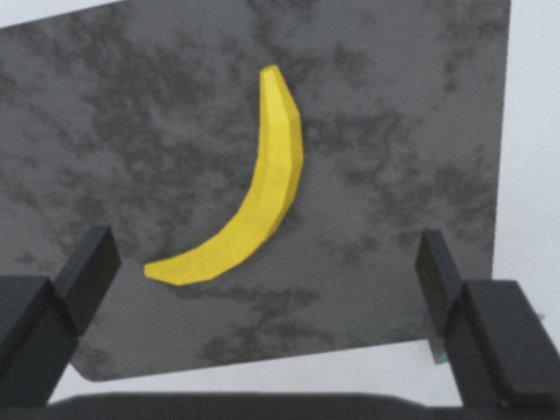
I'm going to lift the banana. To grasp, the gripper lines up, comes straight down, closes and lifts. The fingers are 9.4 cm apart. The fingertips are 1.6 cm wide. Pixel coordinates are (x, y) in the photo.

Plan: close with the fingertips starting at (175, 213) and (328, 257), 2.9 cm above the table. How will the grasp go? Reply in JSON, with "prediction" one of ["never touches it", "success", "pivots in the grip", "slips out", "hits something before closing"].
{"prediction": "never touches it"}
